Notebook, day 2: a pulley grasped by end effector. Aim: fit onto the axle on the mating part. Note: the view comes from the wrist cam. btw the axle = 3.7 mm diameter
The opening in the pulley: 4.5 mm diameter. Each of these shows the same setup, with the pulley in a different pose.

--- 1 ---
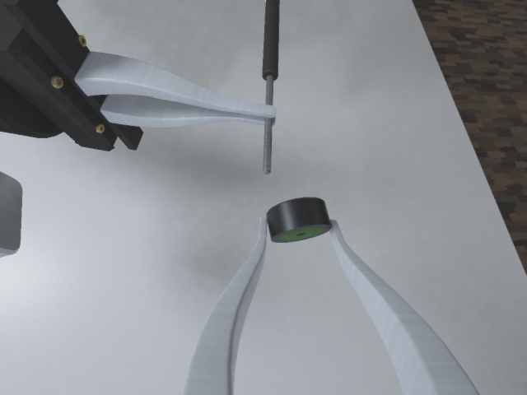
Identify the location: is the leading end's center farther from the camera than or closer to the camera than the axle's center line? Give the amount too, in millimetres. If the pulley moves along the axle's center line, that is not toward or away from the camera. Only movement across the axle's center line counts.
Farther, 9.5 mm
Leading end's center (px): (295, 208)
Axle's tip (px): (266, 173)
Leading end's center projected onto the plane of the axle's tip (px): (295, 182)

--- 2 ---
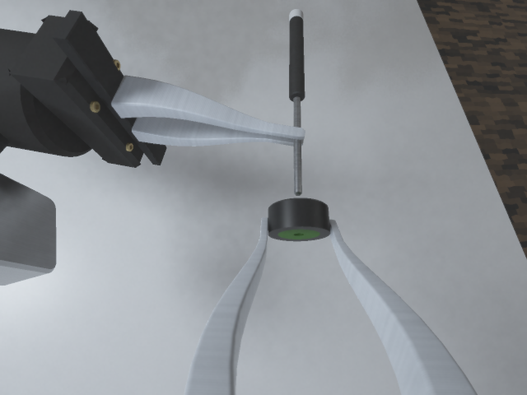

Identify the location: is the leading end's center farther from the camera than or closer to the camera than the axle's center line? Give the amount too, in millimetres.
Farther, 1.9 mm
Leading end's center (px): (297, 207)
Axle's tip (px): (297, 195)
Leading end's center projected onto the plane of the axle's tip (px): (297, 196)

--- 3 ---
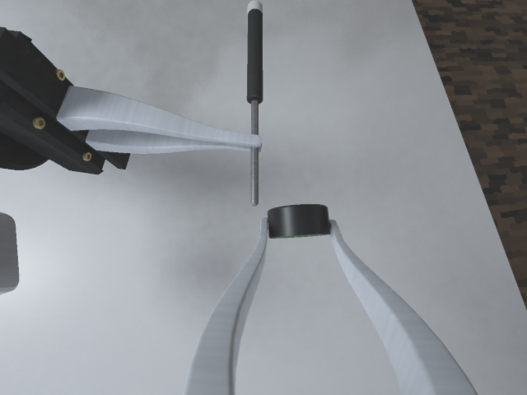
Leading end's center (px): (297, 208)
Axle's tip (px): (254, 205)
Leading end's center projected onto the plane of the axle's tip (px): (296, 205)

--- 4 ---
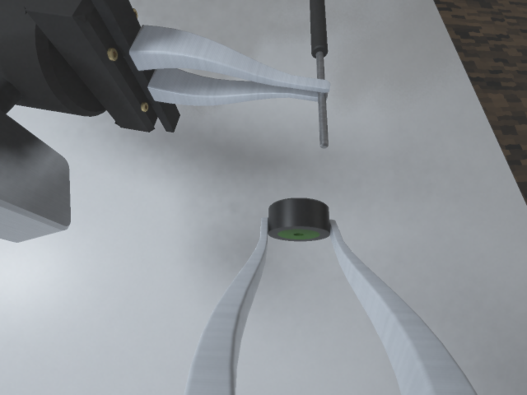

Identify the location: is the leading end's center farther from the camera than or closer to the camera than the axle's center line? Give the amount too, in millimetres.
Farther, 12.7 mm
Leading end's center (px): (298, 207)
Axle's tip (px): (324, 147)
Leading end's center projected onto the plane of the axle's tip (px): (297, 162)

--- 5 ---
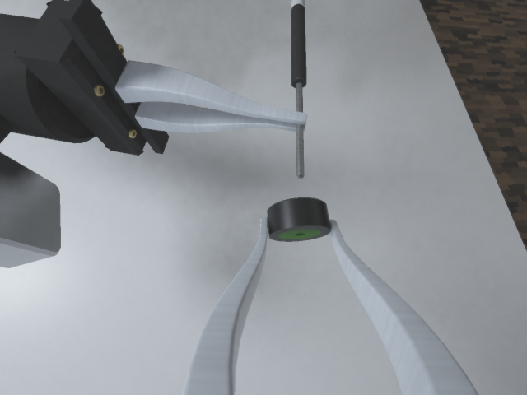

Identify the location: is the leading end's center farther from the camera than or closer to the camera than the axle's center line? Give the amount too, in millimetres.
Farther, 3.3 mm
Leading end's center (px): (296, 207)
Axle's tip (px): (300, 178)
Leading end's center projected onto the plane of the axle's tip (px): (296, 181)

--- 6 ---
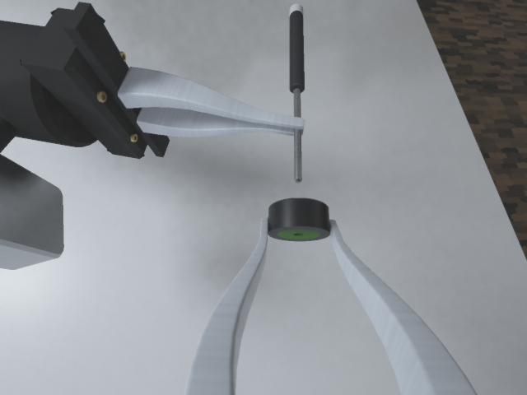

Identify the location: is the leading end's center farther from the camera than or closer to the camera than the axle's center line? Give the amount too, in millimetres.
0.0 mm
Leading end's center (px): (298, 207)
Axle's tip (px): (298, 182)
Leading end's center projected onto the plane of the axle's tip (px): (298, 182)

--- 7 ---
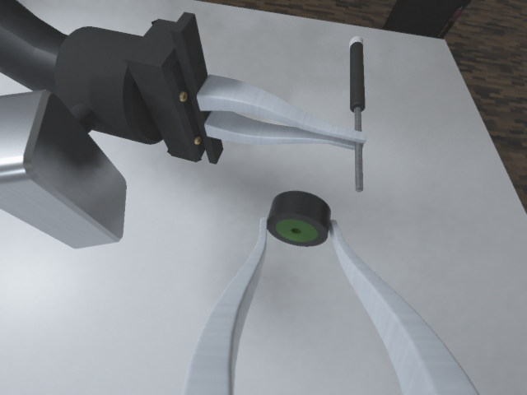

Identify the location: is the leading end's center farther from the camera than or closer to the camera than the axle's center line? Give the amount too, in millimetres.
Closer, 6.5 mm
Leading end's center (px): (301, 208)
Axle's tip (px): (359, 191)
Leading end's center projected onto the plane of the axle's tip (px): (303, 182)

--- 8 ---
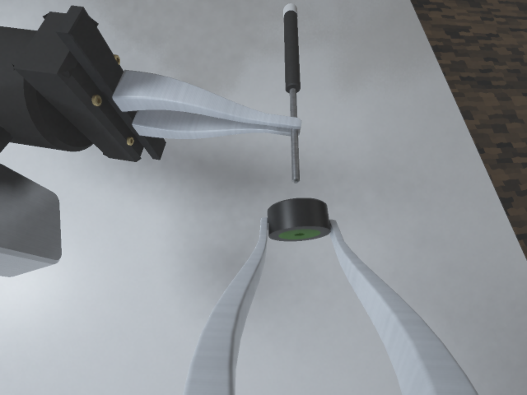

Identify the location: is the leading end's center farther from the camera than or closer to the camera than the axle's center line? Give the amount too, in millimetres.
Farther, 0.1 mm
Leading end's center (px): (296, 207)
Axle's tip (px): (296, 182)
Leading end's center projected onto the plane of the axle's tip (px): (295, 182)
